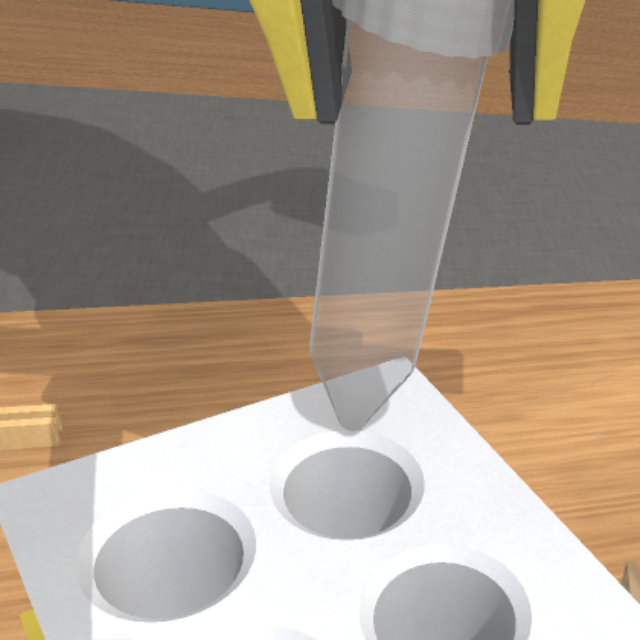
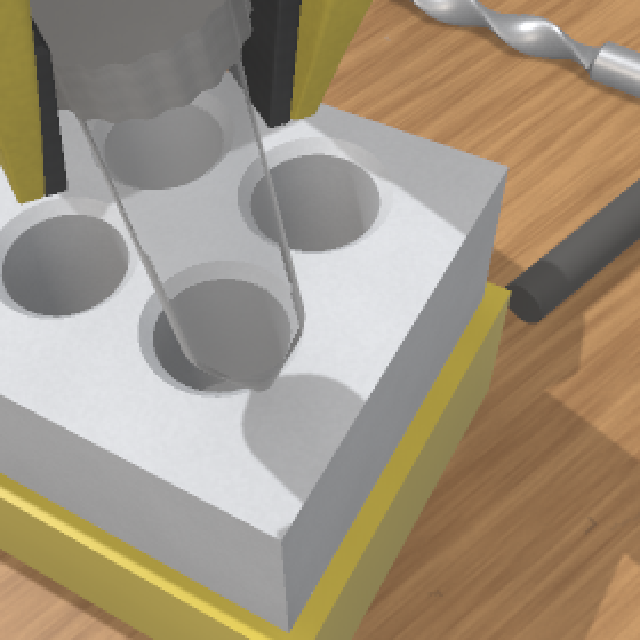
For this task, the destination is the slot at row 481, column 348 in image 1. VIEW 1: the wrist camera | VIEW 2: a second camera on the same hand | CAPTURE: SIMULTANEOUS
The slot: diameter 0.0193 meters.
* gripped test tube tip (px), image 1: (351,422)
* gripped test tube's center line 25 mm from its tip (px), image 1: (374,291)
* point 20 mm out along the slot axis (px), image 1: (347,377)
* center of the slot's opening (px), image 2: (220,325)
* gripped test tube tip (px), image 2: (260,378)
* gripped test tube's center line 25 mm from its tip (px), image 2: (222,270)
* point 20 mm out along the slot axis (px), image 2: (207,232)
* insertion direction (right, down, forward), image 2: [0.12, 0.56, 0.82]
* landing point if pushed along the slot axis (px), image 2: (260,386)
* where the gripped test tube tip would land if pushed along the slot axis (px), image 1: (351,431)

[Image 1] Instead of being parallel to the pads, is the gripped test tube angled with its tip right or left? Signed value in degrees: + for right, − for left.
-13.8

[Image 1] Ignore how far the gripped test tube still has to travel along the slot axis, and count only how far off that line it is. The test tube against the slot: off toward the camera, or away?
away

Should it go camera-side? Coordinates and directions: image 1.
Yes.

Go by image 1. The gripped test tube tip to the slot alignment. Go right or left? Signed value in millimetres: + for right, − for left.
-0.5

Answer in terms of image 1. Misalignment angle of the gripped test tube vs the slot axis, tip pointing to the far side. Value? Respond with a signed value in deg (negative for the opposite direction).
+1.2

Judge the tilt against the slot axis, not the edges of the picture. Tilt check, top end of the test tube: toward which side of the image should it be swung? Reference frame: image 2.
Right

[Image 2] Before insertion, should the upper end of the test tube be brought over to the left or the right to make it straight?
right
